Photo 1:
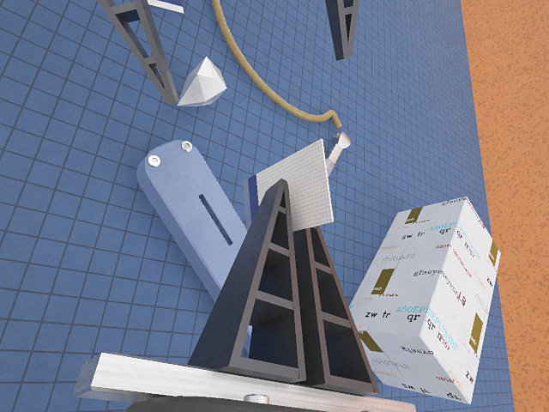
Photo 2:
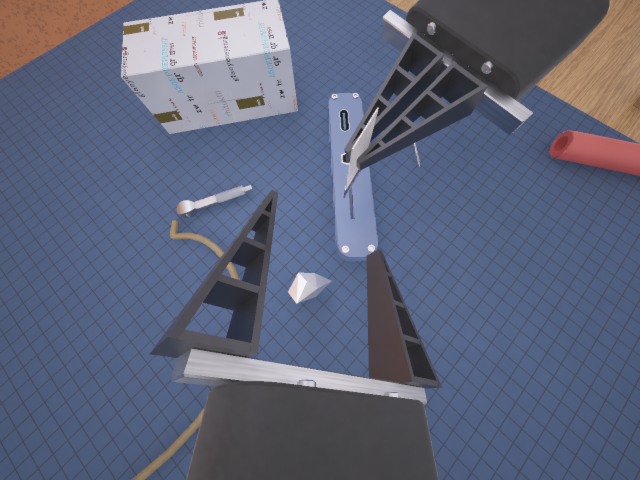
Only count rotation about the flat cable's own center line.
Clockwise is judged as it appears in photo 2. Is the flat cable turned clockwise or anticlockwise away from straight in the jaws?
Anticlockwise
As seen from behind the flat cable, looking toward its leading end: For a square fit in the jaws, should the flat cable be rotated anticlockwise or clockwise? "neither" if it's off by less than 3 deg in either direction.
Clockwise
